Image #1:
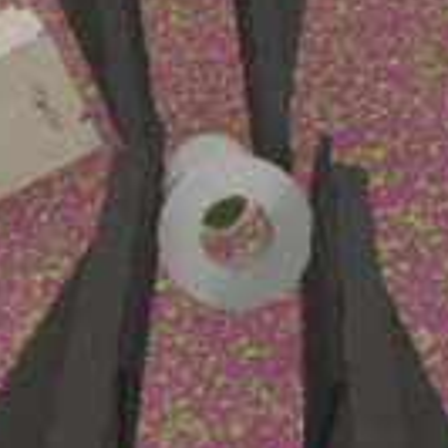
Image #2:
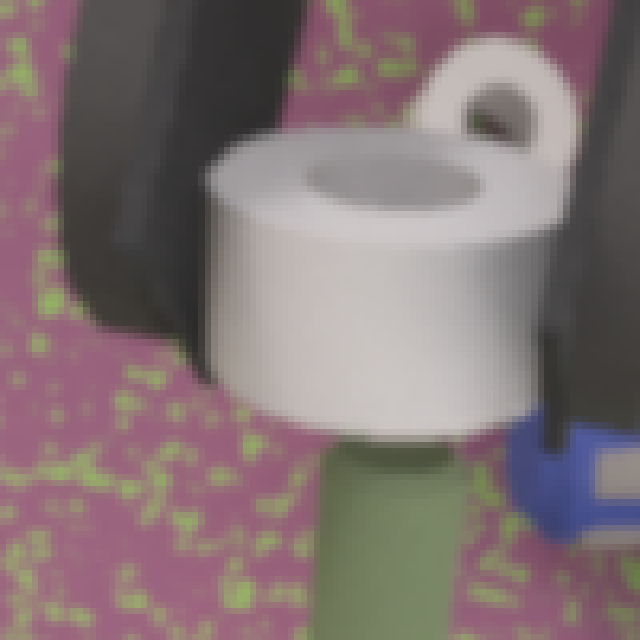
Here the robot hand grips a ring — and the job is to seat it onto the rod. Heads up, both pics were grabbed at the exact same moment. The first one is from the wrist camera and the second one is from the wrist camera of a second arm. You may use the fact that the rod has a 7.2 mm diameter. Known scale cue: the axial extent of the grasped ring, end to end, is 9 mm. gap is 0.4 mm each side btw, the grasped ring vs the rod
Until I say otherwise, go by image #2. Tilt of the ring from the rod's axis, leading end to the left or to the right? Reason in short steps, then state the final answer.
Leading end at (383, 366)
10 mm back along its center line: (395, 148)
If it were straight, that would be at (403, 149)
The difference has a component of 8.3 px to the left
At about 22.51 px/mm, that's 8.3 / 22.51 = 0.4 mm
Its rear end leans asin(0.4 / 10) = 2° that way, so its leading end points to the right
Final answer: Right

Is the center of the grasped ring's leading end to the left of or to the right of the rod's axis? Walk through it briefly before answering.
Leading end at (383, 366), rod at (396, 448)
Gap along the axis ≈ 2.8 mm
Pushed straight on, it lands at (378, 420)
Its miss has a component of 21.1 px to the left
Scale that way ≈ 20.69 px/mm
Offset = 21.1 / 20.69 = 1.0 mm
Final answer: Left

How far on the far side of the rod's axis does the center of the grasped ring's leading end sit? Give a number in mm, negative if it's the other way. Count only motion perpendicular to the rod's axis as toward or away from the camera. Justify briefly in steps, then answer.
Leading end at (383, 366), rod at (396, 448)
Gap along the axis ≈ 2.8 mm
Pushed straight on, it lands at (378, 420)
Its miss has a component of 25.9 px further from the camera
Scale that way ≈ 8.87 px/mm
Offset = 25.9 / 8.87 = 2.9 mm
Final answer: 2.9
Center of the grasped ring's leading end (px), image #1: (230, 225)
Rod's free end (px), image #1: (218, 199)
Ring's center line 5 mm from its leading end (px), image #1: (233, 229)
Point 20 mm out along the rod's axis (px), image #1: (223, 214)
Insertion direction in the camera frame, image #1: [-0.05, -0.09, 0.99]
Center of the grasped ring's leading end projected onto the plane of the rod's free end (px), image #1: (229, 222)

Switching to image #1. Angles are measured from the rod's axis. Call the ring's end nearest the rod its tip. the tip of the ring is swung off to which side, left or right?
left
